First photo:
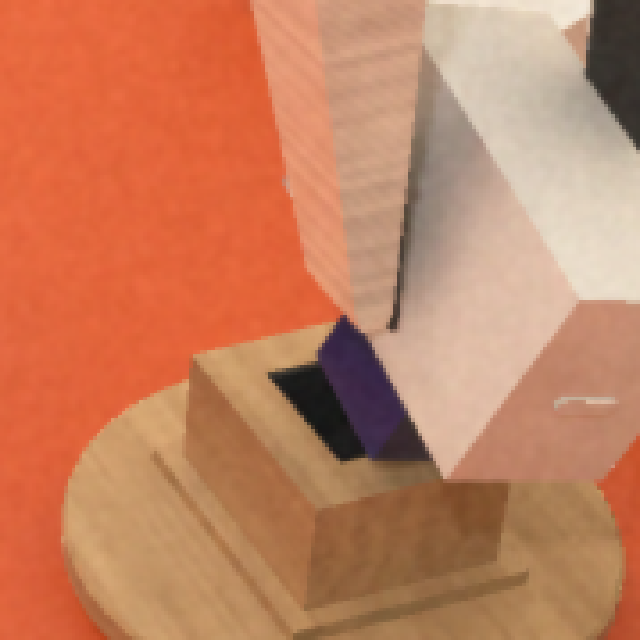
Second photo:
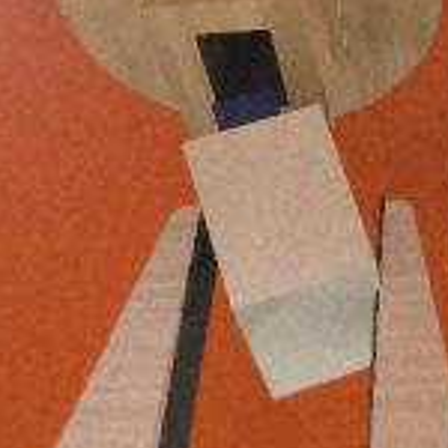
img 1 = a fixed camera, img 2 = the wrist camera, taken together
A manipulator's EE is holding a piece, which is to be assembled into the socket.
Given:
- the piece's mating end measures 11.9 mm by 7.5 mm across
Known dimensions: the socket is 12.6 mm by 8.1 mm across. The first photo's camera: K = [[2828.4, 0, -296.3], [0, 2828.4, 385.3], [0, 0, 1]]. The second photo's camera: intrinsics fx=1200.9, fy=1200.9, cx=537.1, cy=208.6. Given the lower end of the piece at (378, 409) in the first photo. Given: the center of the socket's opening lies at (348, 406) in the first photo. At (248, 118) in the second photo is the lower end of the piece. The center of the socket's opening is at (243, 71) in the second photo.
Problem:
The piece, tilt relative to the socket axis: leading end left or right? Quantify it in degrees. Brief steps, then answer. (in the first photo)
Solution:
Leading end at (378, 409)
30 mm back along its center line: (561, 149)
If it were straight, that would be at (420, 102)
The difference has a component of 146.1 px right
At about 13.42 px/mm, that's 146.1 / 13.42 = 10.9 mm
Its rear end leans asin(10.9 / 30) = 21° that way, so its leading end points left
So: Left, 21°

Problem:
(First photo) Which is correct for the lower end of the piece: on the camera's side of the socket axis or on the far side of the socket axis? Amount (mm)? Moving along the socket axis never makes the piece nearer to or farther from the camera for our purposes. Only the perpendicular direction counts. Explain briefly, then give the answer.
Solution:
The first photo: leading end at (378, 409), socket at (348, 406)
The second photo: leading end at (248, 118), socket at (243, 71)
Let g be the gap along the axis, d the offset away from the first photo's camera, and s the offset to the right in the first photo
s ≈ 2.5 mm
In the first photo it looks 0.0 mm out along the axis: 0.8 g + 0.6 d = 0.0
In the second photo it looks 5.7 mm out along the axis: 0.72 g - 0.66 d + 0.22 s = 5.7
Solving: g = 3.2 mm, d = -4.3 mm
So: Camera's side, 4.3 mm

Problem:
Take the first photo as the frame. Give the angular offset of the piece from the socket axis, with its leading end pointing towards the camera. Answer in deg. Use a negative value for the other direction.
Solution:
-3
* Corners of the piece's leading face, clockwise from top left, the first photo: (317, 358), (386, 360), (441, 461), (370, 460)
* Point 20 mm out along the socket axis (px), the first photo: (373, 211)
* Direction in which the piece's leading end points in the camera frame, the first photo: [-0.31, 0.67, 0.68]
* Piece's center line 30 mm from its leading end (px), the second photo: (319, 335)
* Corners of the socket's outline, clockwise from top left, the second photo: (198, 36), (267, 31), (286, 104), (221, 108)
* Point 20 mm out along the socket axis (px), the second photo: (232, 200)
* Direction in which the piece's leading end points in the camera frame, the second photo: [-0.36, -0.86, 0.37]
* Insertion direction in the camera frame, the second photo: [-0.09, -0.79, 0.61]
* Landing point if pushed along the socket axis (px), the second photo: (249, 99)
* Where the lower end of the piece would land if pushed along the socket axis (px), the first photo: (374, 439)

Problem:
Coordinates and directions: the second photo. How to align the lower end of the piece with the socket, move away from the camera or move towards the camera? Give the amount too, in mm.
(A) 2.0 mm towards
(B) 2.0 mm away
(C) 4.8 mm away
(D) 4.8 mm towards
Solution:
D
